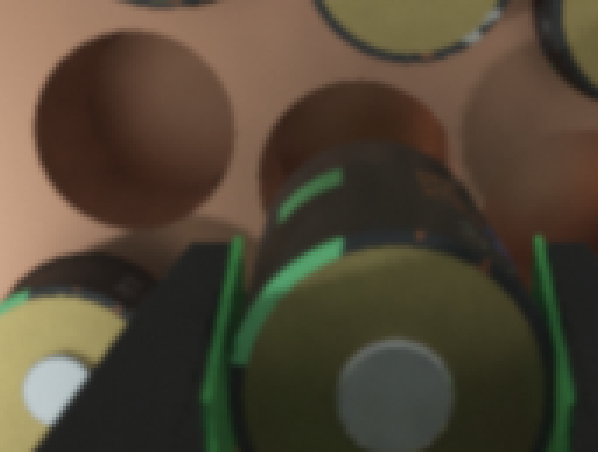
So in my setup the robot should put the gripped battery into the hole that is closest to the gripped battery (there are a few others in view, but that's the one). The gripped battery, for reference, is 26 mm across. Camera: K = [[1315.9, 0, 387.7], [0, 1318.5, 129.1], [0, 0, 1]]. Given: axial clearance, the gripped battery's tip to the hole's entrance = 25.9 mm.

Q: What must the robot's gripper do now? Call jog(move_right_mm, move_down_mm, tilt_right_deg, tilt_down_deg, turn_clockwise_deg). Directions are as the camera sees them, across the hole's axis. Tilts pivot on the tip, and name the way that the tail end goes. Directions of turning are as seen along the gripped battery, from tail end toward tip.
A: jog(-2.2, -3.9, -2, 0, 0)
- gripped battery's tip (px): (373, 251)
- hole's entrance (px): (358, 179)
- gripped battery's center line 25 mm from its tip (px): (382, 308)
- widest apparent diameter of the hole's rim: 200 px
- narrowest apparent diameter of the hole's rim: 197 px
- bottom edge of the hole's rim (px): (358, 277)
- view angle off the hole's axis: 10 degrees
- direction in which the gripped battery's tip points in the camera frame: [-0.04, -0.13, 0.99]
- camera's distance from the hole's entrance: 17.7 cm
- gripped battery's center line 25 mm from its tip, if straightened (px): (372, 308)
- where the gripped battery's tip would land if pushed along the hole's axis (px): (374, 208)
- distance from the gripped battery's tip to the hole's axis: 4 mm
